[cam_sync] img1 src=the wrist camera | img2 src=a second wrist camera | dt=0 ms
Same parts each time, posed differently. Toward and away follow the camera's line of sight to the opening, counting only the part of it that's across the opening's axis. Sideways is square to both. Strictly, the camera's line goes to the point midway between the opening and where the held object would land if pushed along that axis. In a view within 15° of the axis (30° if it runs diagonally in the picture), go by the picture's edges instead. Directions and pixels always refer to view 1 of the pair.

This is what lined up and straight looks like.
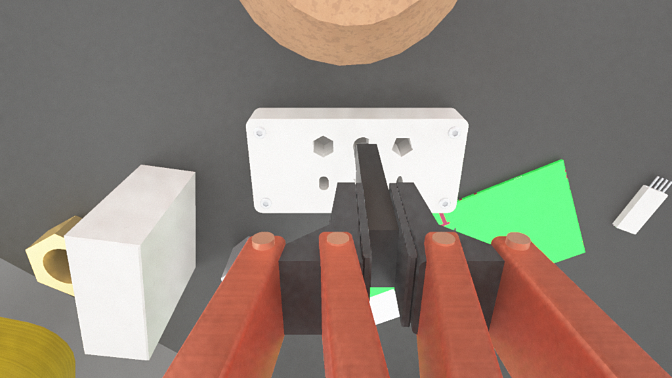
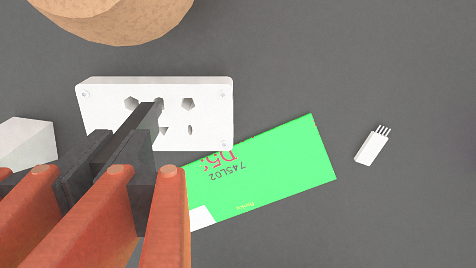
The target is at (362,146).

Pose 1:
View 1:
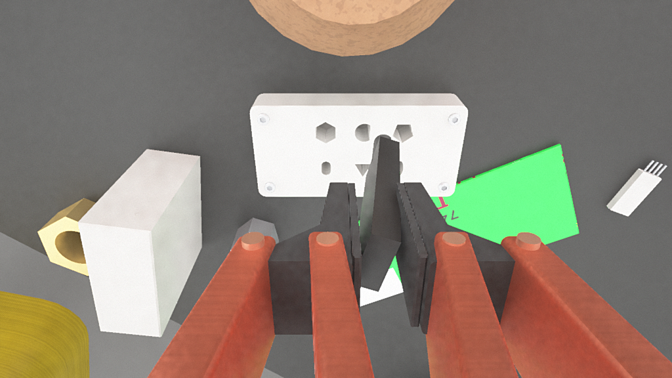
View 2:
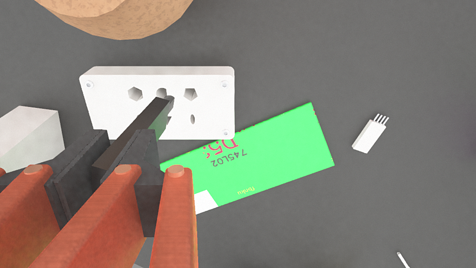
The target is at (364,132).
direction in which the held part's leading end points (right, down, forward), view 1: [0.13, -0.51, 0.85]

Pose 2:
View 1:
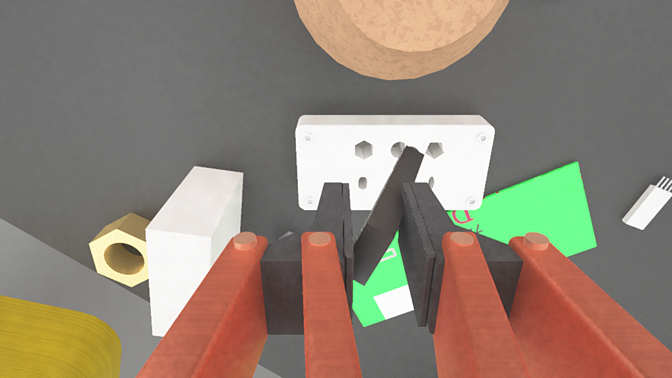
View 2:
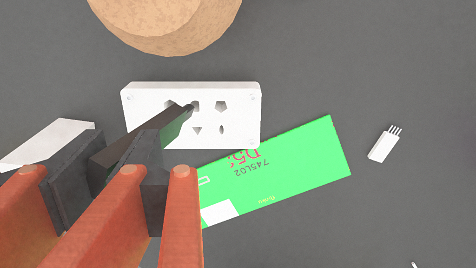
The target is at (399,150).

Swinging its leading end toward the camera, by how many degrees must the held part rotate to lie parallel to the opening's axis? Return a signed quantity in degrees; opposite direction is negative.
8.6
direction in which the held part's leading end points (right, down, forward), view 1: [0.31, -0.41, 0.86]

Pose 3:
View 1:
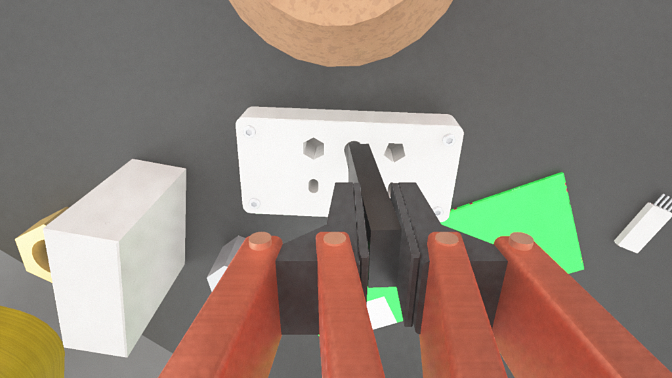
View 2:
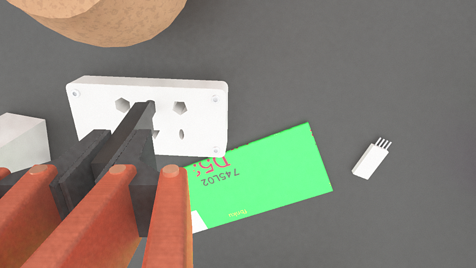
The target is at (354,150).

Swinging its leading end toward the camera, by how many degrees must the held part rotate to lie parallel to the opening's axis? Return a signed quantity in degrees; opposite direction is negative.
-0.2
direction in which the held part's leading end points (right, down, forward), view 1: [-0.06, -0.45, 0.89]

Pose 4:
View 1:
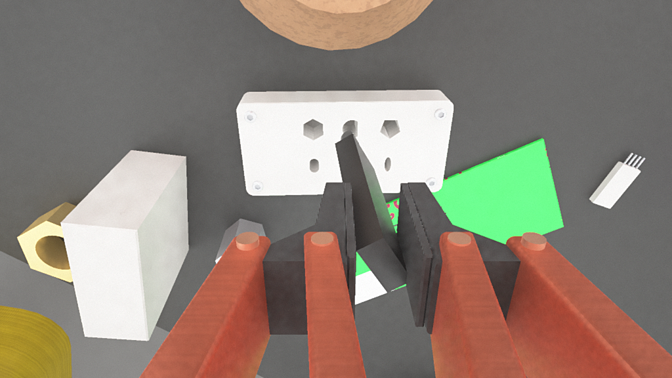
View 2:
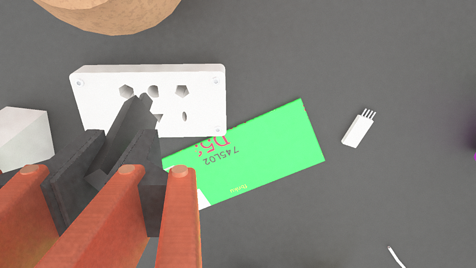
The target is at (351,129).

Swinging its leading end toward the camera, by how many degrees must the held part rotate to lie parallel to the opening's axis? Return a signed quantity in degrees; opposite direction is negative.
-3.7
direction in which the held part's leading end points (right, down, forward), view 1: [-0.09, -0.54, 0.84]
